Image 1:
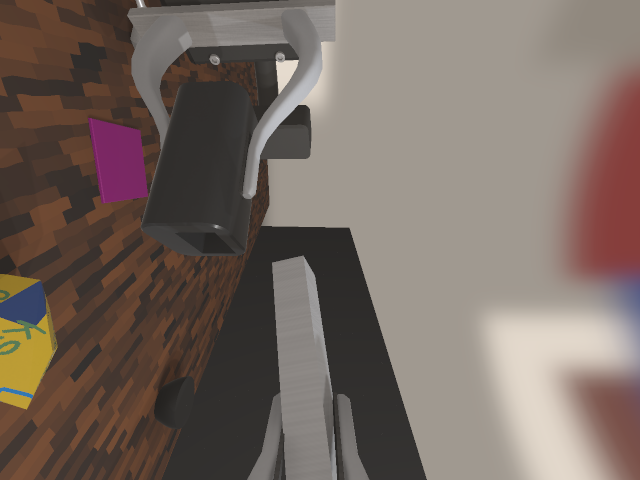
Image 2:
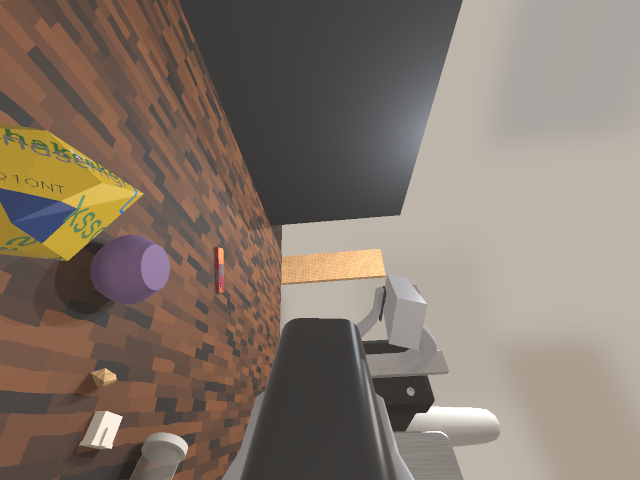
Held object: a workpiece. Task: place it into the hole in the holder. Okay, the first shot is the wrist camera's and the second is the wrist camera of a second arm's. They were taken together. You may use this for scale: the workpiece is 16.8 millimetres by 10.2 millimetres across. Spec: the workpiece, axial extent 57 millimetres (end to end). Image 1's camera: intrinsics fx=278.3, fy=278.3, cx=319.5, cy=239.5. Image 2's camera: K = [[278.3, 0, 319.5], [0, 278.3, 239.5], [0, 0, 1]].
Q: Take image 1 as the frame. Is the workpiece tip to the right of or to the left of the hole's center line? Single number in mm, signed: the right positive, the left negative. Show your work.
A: Tip at [294, 269], hole at [208, 243]
Gap along the axis ≈ 6.3 mm
Pushed straight in, it lands at [295, 251]
Its miss has a component of 88.1 px to the right
Scale that way ≈ 3.06 px/mm
Offset = 88.1 / 3.06 = 28.8 mm
So: 28.8
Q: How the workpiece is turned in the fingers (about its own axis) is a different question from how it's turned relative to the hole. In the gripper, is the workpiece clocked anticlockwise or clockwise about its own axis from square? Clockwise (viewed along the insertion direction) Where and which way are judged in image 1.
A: Anticlockwise
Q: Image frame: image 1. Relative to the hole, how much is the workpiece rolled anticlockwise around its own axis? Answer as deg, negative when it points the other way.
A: 8
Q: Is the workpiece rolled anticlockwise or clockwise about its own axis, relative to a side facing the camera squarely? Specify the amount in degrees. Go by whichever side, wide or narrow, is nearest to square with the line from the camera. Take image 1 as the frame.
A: Anticlockwise, 13°
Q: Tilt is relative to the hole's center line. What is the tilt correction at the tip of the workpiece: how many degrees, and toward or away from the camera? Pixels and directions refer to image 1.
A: 11° toward the camera
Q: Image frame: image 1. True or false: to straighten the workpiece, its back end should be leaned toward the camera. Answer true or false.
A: false
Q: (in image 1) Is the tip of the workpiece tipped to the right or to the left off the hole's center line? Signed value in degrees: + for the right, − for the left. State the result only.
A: -7
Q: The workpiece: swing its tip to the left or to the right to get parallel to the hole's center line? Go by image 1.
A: Right
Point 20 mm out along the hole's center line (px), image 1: [197, 306]
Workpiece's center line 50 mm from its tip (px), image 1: [315, 451]
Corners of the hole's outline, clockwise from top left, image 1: [174, 232], [214, 232], [236, 253], [202, 253]
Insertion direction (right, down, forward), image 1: [0.01, -0.93, 0.37]
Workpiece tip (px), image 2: [407, 324]
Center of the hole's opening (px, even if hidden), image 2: [329, 354]
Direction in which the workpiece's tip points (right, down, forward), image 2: [-0.17, 0.03, -0.98]
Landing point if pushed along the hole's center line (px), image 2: [413, 333]
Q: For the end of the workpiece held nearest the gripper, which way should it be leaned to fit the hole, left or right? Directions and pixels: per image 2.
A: left
